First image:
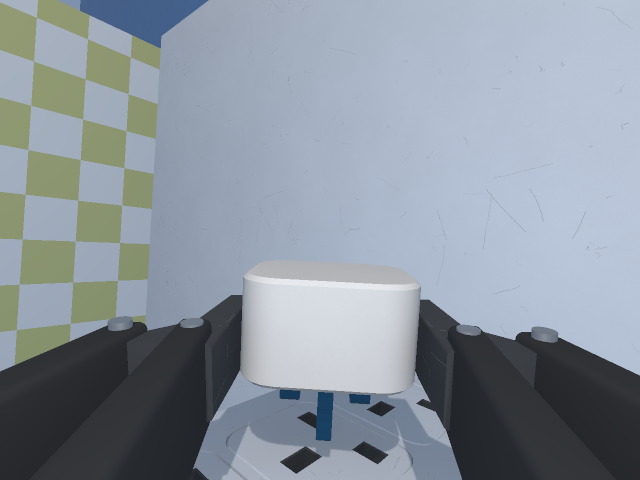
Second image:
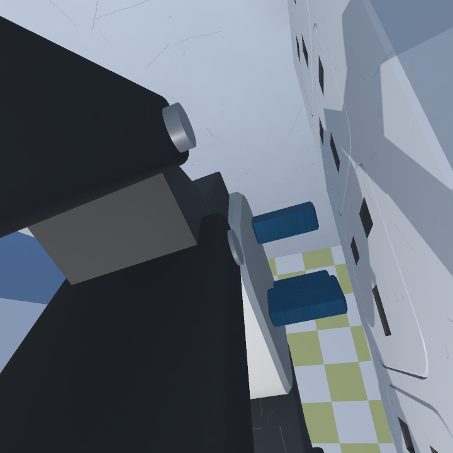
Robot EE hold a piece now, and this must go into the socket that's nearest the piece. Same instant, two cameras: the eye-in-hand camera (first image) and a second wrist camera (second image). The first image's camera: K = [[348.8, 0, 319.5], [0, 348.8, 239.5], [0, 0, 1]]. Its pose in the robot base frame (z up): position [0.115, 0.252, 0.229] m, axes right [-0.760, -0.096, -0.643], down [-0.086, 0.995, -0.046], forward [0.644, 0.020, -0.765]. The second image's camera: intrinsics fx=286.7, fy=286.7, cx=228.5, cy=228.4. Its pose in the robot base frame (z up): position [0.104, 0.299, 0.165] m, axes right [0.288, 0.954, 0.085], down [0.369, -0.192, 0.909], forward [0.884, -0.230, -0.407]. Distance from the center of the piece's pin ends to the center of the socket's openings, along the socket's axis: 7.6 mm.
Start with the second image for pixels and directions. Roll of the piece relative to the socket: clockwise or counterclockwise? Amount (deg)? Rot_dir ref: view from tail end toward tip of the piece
counterclockwise, 39°

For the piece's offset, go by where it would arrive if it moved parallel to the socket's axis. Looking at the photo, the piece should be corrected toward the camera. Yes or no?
Yes

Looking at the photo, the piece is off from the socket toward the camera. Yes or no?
No

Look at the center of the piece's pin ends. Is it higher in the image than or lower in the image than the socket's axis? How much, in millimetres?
higher, 2.2 mm

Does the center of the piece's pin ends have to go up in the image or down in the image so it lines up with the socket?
down

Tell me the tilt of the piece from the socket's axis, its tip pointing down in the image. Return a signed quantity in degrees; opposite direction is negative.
-4

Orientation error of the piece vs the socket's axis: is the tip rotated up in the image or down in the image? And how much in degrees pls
up, 4°

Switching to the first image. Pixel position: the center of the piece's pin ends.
(324,416)

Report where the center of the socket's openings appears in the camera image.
(319,447)

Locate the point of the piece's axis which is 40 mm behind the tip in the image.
(331,280)

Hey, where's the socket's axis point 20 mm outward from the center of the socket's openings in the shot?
(326,377)

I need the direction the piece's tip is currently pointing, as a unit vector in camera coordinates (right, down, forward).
[-0.05, 1.00, 0.07]

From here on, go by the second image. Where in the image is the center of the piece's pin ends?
(332,271)

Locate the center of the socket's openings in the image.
(370,276)

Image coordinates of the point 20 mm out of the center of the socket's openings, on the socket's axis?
(281,289)

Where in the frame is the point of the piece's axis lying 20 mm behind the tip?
(252,289)

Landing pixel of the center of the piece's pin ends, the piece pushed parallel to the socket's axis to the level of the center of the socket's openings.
(366,266)

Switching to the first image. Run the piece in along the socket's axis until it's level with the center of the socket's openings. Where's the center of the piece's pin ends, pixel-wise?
(321,441)
